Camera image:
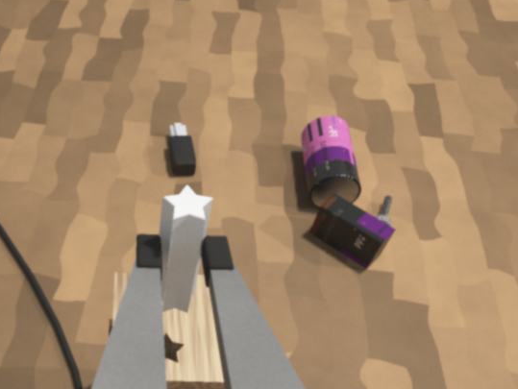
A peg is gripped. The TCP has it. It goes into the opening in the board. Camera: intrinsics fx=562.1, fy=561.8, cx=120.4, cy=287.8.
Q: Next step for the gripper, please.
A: It's lined up and straight, so push it straight in.
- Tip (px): x=174, y=298
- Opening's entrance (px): x=166, y=349
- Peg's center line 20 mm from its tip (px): x=179, y=261
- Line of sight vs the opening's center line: 30 degrees
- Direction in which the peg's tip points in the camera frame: [-0.01, 0.58, 0.81]
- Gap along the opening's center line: 33.6 mm
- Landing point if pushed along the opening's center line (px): x=166, y=348
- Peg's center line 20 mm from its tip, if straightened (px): x=179, y=261
